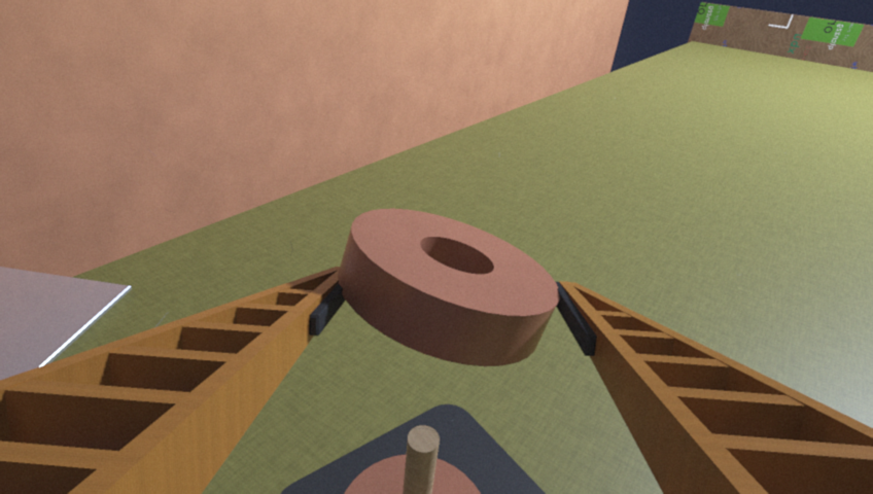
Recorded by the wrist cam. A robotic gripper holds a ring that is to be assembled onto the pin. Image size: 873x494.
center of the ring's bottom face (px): (440, 300)
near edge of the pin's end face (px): (421, 452)
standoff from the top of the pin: 47 mm
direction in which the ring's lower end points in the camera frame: [-0.31, 0.88, 0.35]
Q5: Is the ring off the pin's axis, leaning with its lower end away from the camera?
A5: no
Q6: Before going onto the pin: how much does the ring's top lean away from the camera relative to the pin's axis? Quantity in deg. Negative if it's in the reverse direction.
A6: 10
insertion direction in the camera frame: [-0.09, 0.85, 0.52]
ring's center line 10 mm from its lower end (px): (453, 265)
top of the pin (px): (423, 438)
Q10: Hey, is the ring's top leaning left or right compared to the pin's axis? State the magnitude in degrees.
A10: right, 12°
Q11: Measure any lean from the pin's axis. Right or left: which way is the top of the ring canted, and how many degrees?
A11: Right, 12 degrees
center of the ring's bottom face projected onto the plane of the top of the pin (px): (425, 424)
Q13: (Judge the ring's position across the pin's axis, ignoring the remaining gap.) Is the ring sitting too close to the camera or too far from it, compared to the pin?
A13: Too far
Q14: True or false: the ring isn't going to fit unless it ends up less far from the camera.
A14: True
